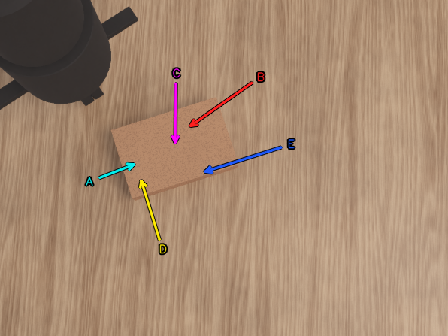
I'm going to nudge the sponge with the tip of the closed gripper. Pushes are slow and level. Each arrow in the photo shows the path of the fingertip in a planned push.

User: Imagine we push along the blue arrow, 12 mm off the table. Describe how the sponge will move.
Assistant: It slides, and turns clockwise by about 20° (seen from above).
